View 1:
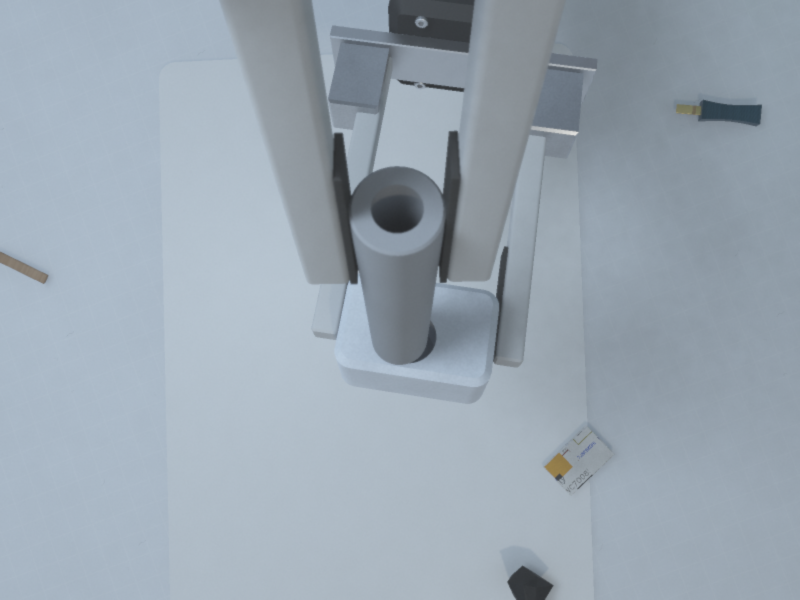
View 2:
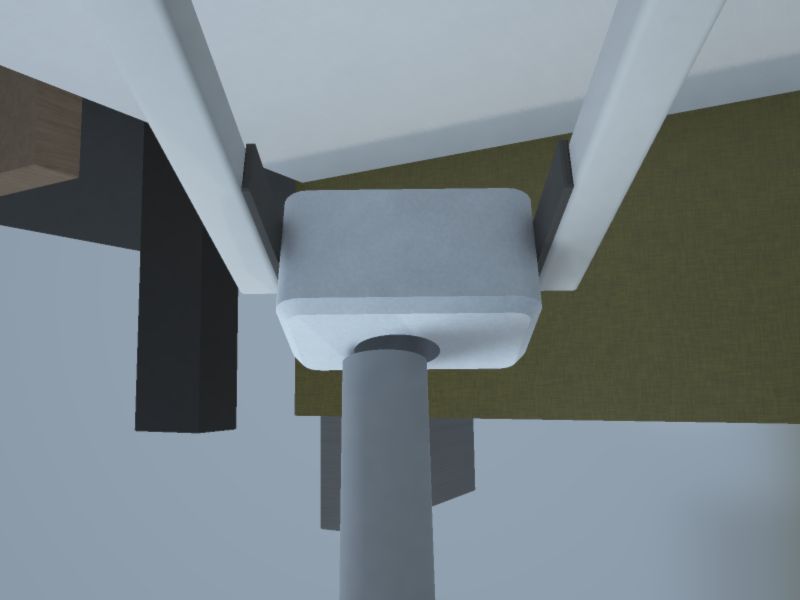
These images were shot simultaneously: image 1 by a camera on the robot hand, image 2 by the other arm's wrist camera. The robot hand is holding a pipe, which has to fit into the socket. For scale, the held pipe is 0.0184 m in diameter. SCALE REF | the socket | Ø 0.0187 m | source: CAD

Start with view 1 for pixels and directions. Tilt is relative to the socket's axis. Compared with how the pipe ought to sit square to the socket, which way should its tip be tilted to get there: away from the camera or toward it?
Toward it

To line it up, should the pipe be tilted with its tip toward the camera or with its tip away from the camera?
Tilt it 4° with its tip toward the camera.

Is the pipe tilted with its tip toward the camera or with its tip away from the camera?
It's tilted 4° with its tip away from the camera.

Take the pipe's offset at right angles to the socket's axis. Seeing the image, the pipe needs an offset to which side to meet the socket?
The right

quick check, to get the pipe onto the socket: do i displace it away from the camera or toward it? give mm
away from the camera, 1 mm
